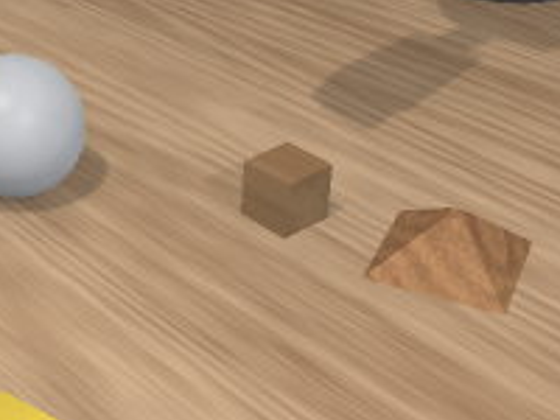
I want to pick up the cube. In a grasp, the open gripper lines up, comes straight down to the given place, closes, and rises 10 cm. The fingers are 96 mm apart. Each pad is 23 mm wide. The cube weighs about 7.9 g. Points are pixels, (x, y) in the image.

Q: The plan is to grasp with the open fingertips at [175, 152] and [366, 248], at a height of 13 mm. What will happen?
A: It's held firmly, and lifts cleanly.
